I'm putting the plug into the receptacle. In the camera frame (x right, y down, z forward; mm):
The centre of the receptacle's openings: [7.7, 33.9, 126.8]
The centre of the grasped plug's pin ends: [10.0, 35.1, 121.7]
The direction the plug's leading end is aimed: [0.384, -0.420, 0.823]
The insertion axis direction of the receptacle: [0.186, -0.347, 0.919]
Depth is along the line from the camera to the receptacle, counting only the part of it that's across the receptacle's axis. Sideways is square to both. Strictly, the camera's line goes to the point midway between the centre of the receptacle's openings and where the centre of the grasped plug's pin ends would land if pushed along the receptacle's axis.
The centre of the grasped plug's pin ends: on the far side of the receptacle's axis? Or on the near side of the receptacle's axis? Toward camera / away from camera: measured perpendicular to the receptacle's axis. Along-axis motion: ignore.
near side
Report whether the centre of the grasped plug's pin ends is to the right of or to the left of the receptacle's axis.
right
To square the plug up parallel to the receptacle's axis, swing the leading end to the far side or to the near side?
far side
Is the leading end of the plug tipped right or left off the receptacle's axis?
right
